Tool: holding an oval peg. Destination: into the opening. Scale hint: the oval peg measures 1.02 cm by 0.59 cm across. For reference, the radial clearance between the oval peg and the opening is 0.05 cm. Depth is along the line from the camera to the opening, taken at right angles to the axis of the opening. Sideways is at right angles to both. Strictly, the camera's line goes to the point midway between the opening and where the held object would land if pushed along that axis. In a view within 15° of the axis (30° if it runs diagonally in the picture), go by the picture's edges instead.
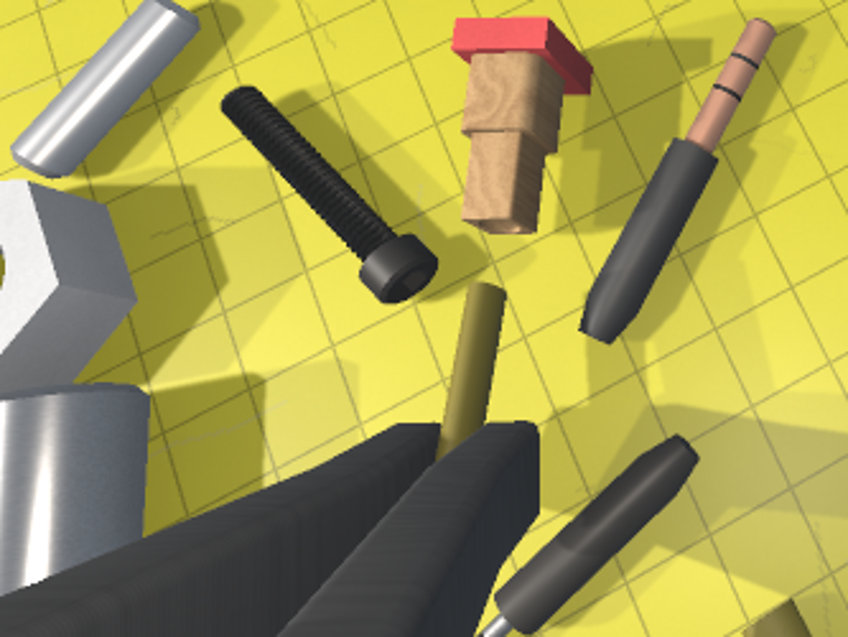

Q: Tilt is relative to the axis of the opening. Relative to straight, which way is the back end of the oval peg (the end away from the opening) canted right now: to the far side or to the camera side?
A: Camera side

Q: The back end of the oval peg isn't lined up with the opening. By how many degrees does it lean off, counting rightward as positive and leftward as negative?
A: -2.7°

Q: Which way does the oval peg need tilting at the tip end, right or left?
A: Left

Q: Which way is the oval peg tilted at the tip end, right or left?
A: Right
